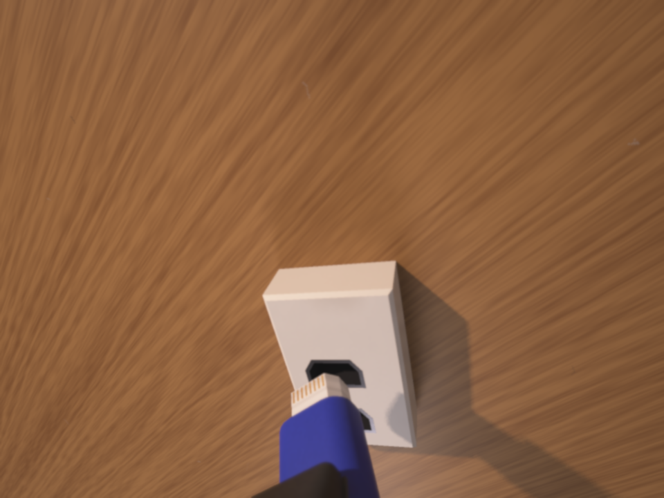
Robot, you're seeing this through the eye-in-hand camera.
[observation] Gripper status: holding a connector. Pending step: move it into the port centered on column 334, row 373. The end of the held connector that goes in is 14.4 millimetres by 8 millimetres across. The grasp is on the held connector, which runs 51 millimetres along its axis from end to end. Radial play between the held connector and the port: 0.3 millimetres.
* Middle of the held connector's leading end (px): [316, 391]
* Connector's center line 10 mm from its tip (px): [320, 424]
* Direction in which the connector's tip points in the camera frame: [-0.13, -0.41, 0.90]
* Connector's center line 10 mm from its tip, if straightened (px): [306, 426]

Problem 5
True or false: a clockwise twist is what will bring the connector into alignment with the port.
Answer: True

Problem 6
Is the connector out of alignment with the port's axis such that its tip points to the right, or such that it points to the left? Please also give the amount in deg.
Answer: 18° left

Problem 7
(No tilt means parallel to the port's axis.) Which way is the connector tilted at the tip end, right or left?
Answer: Left

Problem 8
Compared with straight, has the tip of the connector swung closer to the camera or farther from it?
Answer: farther

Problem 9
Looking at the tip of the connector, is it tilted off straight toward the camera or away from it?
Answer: Away

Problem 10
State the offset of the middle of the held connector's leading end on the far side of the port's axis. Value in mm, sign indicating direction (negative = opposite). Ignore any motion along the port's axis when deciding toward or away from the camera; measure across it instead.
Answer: -6
